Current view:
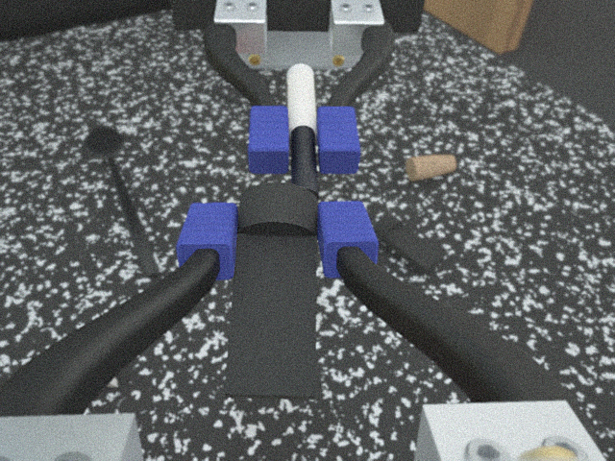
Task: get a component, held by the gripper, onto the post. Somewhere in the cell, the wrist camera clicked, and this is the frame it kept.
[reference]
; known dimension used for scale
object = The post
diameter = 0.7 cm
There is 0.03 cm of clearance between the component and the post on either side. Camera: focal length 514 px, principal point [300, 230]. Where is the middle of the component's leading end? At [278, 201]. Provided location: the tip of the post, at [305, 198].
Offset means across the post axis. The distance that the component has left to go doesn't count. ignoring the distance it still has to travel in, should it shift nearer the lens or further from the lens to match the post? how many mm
further from the lens, 9.4 mm
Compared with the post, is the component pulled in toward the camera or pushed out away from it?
Pulled in
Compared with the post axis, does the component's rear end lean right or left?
Left
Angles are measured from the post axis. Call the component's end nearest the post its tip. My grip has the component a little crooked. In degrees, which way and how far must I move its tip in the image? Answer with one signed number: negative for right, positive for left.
2.5°
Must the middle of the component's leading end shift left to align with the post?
No
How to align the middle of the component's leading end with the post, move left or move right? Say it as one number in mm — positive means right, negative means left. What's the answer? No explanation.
6.4
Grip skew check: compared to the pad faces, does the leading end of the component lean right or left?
Right
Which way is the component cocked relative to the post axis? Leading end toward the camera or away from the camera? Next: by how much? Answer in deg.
Toward, 14.6°
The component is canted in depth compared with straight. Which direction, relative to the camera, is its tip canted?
Toward the camera
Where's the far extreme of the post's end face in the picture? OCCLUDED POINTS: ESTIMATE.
[305, 207]
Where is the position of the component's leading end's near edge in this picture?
[277, 181]
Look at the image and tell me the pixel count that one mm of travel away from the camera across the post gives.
2.7
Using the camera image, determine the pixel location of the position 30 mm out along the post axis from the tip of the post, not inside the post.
[309, 298]
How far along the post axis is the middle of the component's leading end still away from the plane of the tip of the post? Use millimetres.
9.7 mm
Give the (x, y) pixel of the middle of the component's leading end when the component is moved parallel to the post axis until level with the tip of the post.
[279, 171]
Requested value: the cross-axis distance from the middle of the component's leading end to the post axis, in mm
11.4 mm
